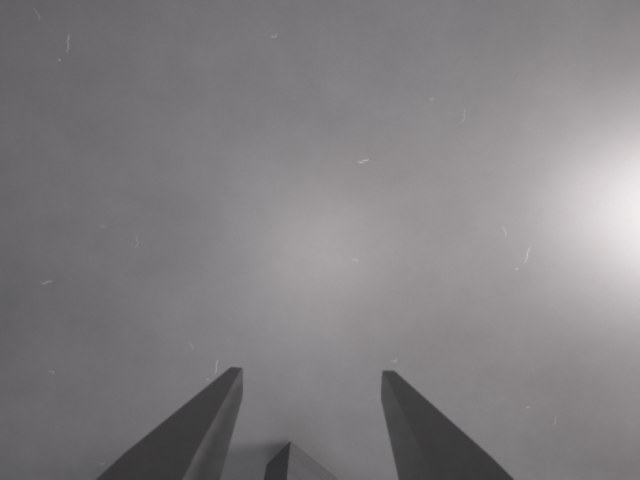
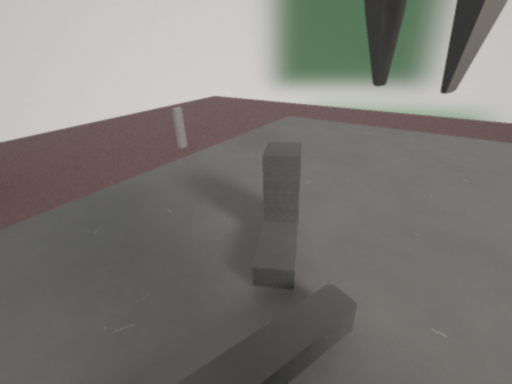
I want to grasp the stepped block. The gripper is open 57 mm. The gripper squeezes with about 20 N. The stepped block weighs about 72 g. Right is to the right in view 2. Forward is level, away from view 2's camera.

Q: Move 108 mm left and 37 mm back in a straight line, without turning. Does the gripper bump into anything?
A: No.
